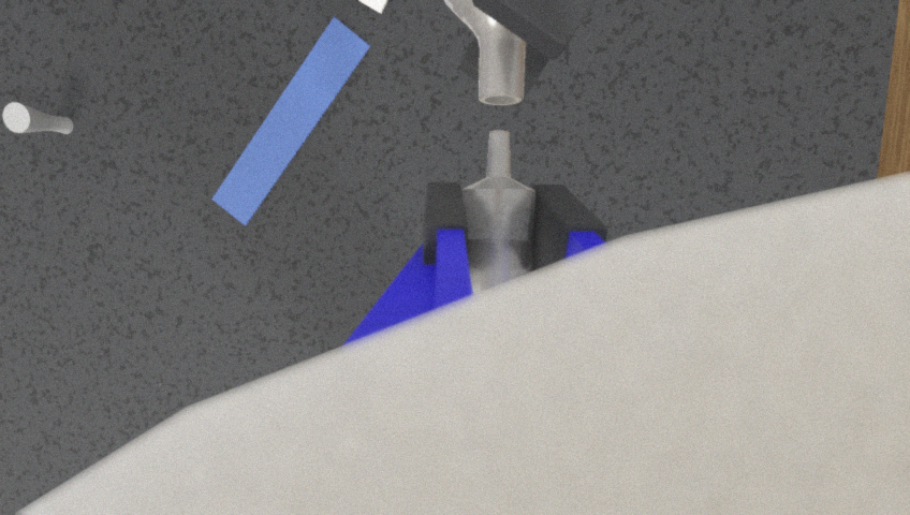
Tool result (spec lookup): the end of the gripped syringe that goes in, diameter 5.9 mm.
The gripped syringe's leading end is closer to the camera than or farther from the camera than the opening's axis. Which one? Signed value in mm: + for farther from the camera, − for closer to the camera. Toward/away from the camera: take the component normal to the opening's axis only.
0.6
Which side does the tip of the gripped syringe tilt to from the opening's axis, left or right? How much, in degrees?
0 degrees
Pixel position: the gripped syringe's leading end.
x=499, y=132
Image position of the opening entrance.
x=500, y=100
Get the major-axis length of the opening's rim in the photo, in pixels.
32
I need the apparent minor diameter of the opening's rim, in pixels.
8
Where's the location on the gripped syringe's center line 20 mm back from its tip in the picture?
x=497, y=217
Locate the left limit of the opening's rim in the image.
x=484, y=100
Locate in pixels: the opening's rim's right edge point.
x=517, y=100
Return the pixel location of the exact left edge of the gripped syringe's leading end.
x=489, y=132
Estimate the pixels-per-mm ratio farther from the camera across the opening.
1.1
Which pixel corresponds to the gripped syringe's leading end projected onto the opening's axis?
x=499, y=131
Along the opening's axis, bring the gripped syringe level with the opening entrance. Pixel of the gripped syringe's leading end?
x=500, y=100
